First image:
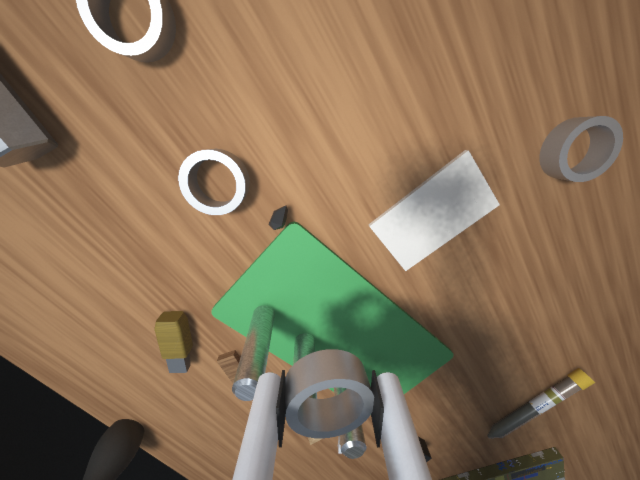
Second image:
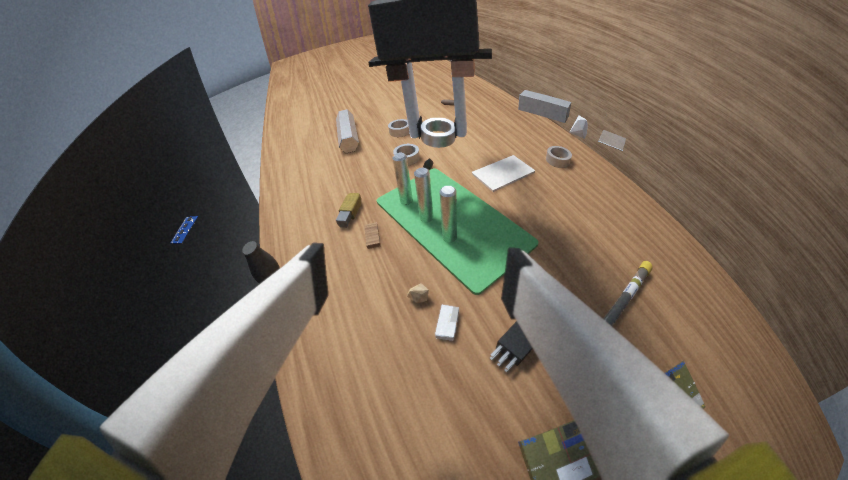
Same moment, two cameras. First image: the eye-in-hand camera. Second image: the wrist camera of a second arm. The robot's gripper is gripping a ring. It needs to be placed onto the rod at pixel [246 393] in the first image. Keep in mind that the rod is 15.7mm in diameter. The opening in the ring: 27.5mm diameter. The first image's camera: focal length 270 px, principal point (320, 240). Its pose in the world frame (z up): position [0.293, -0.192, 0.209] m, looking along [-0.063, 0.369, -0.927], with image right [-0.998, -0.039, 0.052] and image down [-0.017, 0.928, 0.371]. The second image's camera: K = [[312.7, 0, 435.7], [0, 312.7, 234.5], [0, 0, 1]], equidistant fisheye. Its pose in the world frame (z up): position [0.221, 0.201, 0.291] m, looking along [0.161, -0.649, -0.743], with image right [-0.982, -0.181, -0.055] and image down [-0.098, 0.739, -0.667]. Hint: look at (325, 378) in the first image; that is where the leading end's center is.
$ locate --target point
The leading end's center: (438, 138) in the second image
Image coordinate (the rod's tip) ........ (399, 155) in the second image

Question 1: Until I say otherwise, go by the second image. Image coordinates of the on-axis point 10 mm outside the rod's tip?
(398, 147)

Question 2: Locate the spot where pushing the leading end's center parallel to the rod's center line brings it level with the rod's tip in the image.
(438, 146)

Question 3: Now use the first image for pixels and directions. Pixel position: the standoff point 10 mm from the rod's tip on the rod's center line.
(242, 411)

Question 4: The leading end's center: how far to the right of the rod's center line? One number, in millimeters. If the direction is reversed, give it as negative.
+37.4

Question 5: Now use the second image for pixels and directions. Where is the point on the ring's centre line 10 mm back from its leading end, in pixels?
(438, 130)

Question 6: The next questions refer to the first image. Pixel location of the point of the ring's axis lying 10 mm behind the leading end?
(329, 399)

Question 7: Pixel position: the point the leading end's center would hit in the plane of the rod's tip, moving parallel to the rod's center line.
(323, 360)

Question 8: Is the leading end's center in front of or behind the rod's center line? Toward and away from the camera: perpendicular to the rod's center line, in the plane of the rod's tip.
In front

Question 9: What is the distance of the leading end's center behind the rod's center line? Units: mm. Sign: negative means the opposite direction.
-24.2

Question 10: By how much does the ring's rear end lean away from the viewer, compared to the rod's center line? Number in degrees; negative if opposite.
+3

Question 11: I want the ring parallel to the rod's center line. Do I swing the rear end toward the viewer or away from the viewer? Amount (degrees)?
Toward, 3°

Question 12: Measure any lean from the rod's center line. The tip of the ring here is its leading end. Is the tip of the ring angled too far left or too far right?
Too far left

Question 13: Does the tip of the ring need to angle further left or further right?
Further right
